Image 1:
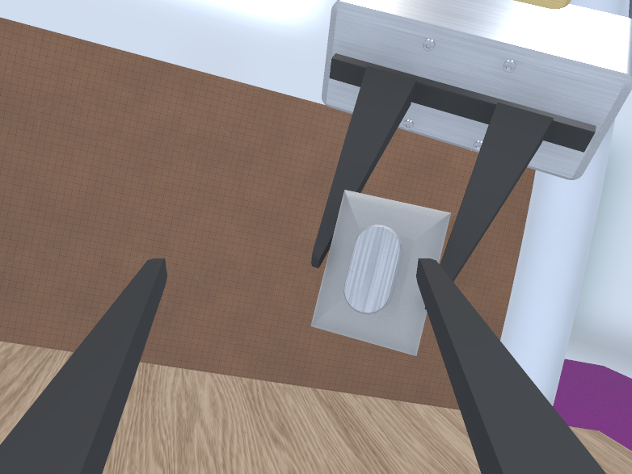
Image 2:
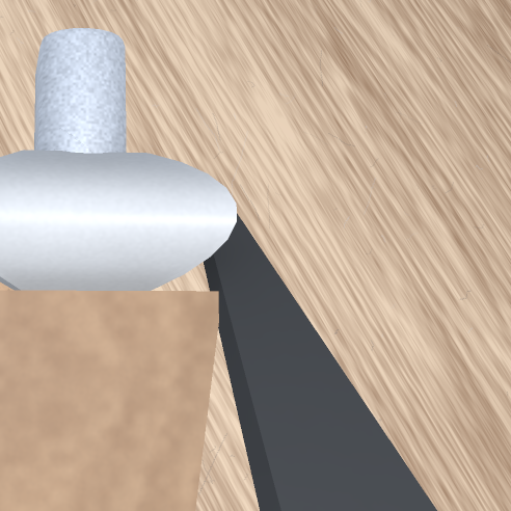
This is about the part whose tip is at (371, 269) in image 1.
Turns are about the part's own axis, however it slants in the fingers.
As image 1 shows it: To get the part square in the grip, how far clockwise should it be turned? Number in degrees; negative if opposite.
6.4
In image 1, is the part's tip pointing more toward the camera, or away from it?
toward
